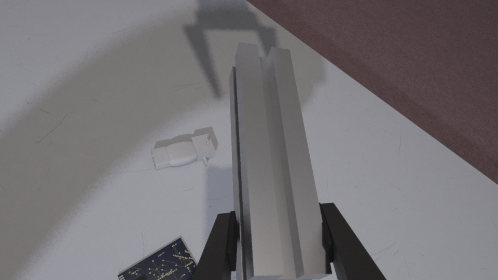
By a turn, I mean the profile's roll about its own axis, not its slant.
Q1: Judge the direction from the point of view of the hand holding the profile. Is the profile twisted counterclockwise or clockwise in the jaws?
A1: clockwise
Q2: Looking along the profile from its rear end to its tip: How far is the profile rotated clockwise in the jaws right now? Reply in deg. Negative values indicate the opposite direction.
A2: 19.8
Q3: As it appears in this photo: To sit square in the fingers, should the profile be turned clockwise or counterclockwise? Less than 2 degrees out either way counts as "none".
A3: counterclockwise
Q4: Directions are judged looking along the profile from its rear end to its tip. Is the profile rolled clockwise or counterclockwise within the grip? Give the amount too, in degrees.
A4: 19.8 degrees clockwise
